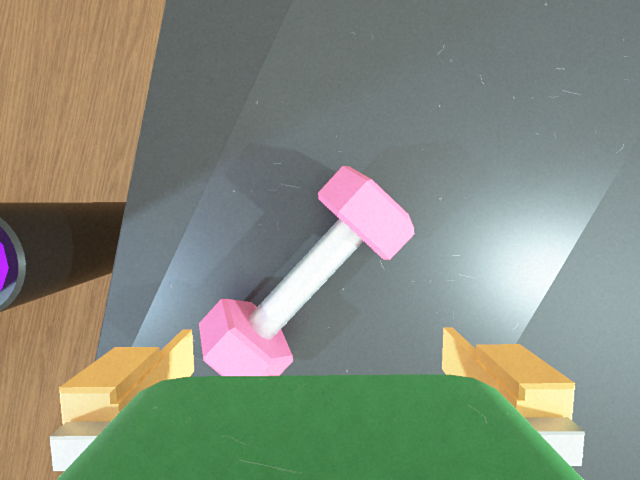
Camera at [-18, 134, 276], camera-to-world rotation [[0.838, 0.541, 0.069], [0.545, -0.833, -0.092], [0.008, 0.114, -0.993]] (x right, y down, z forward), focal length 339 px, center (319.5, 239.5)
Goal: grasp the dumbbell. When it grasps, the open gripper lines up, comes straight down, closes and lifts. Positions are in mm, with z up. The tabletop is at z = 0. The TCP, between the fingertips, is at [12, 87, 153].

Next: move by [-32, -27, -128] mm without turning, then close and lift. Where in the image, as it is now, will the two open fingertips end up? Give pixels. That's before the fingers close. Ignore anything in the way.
[199, 282] and [325, 281]

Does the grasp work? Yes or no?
No

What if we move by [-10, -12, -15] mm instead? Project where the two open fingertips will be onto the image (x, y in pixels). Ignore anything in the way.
[171, 345] and [394, 343]

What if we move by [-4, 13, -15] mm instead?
[215, 304] and [440, 302]

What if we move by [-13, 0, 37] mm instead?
[100, 385] and [453, 382]

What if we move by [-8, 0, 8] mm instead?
[165, 348] and [433, 346]

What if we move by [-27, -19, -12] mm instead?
[123, 341] and [352, 339]

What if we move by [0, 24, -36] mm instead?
[245, 277] and [443, 276]

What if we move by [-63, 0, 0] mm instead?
[43, 260] and [302, 259]
